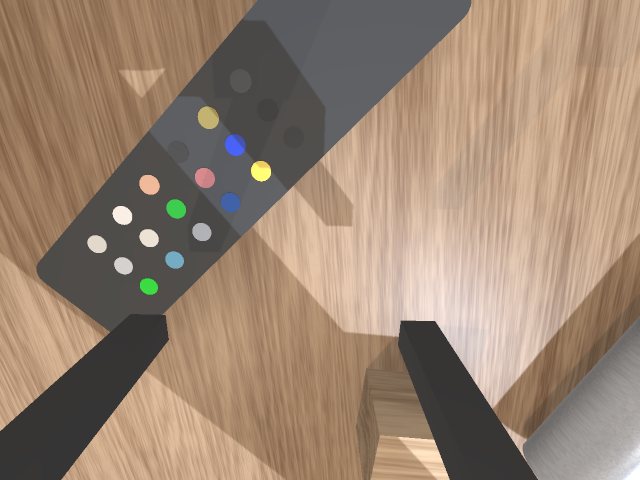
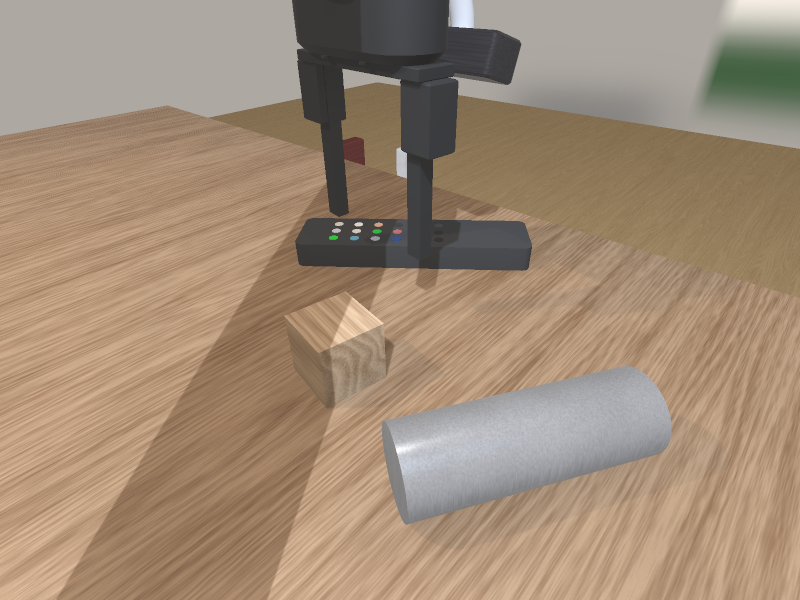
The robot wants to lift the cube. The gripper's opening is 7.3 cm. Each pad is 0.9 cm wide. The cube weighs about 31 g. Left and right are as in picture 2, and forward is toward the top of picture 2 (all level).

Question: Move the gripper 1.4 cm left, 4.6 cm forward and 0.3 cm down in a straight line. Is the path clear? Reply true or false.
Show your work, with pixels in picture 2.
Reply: Path of the gripper's tip: (375, 233) to (359, 208)
Height above the table: 4.3 cm to 4.1 cm
Nothing is in the way.
Answer: true
